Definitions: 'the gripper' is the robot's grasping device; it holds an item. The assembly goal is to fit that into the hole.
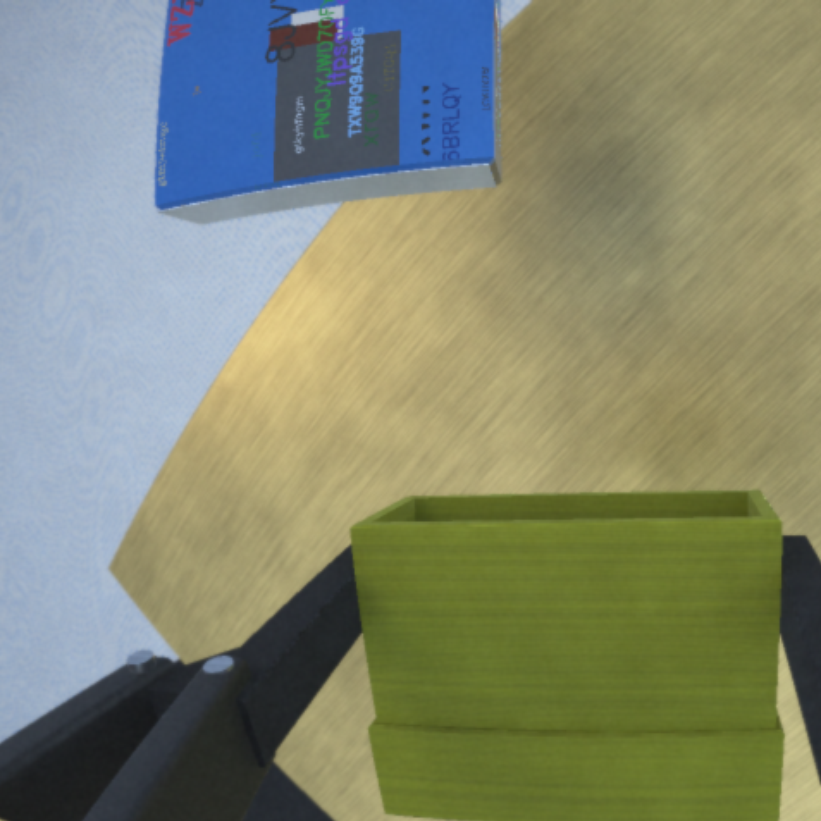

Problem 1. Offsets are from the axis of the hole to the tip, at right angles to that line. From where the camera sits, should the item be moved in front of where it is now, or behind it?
in front
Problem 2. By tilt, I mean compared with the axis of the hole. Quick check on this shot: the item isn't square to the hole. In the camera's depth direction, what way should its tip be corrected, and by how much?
Toward the camera, 2°
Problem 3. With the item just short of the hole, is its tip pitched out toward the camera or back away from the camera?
Back away from the camera
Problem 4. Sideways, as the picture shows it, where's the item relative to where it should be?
Too far left
